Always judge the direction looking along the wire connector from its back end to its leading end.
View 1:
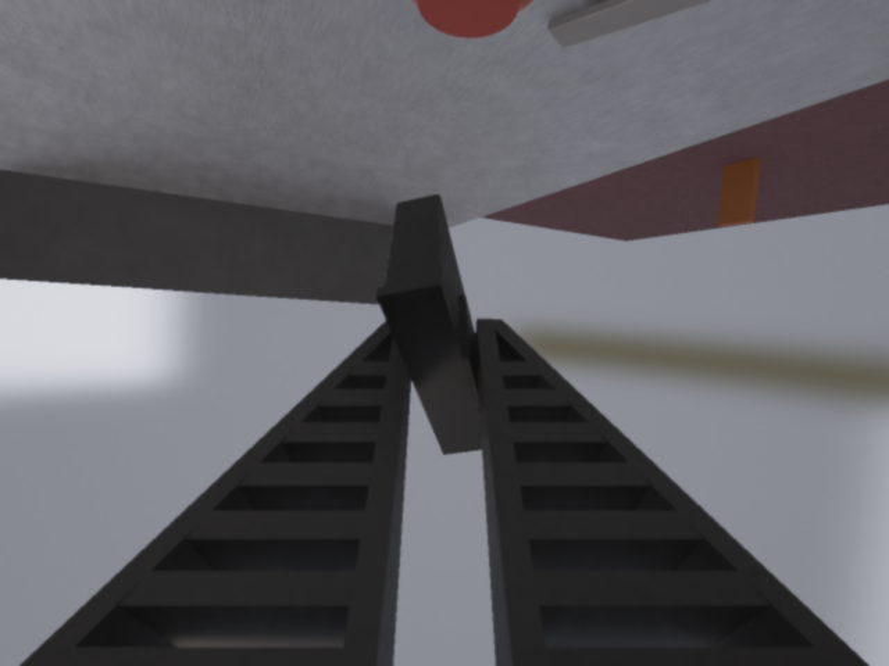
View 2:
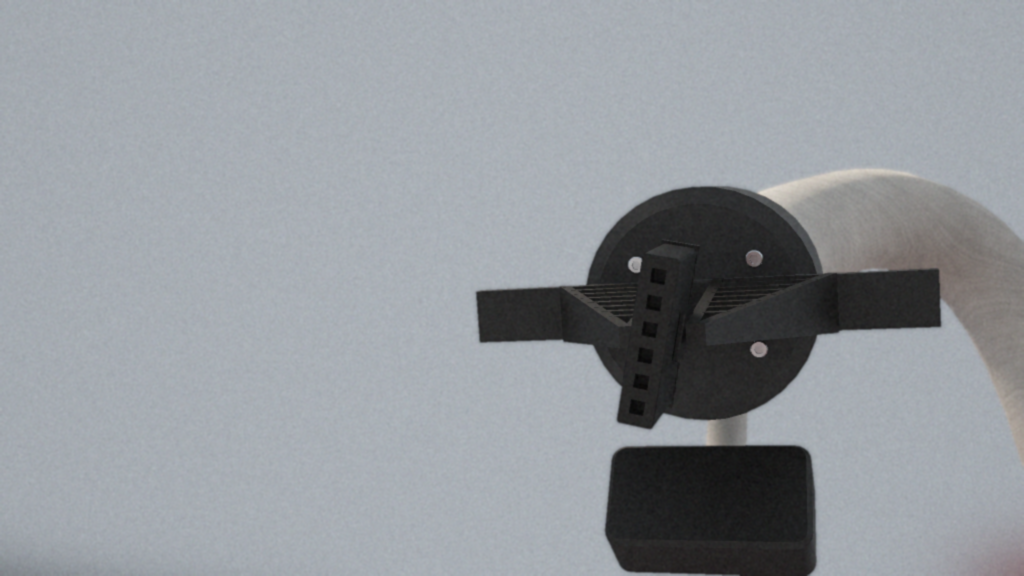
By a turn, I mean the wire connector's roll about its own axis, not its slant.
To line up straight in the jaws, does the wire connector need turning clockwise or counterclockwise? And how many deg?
clockwise, 13°

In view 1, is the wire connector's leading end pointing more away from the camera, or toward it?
away

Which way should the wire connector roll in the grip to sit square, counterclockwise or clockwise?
clockwise
